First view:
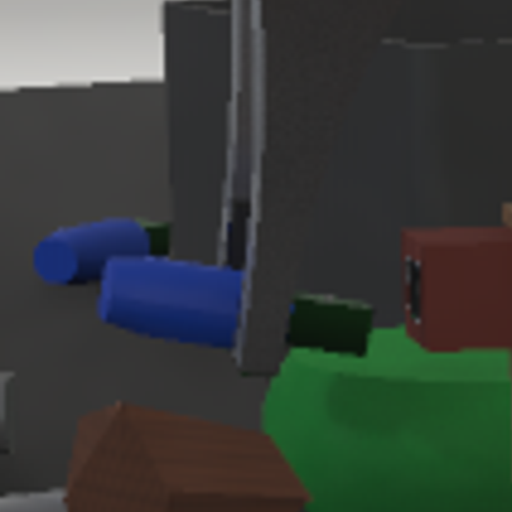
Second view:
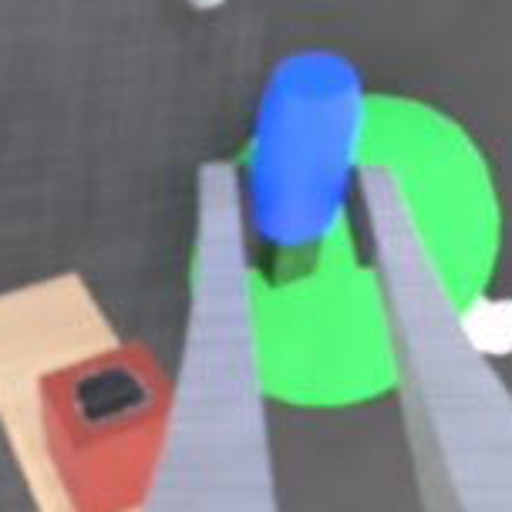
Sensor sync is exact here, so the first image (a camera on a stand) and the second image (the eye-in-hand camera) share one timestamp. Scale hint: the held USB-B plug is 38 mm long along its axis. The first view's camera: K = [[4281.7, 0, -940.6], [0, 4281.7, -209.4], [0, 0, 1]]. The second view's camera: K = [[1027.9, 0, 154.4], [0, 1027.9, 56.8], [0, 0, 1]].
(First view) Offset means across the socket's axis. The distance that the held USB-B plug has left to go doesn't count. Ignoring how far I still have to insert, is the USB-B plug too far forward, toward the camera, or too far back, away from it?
It's too far back.
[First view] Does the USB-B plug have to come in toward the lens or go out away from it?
in
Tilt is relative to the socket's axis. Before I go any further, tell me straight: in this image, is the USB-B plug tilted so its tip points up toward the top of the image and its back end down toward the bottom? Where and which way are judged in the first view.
No
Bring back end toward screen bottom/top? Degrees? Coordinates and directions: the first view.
Toward screen bottom, 11°
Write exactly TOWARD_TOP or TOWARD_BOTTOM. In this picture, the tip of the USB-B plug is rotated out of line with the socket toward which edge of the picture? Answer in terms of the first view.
TOWARD_BOTTOM
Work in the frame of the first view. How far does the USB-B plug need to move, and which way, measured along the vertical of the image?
5.4 mm toward the top
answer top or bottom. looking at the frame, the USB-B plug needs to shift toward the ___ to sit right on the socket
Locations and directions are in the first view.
top
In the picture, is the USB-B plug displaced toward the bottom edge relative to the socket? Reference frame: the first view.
Yes
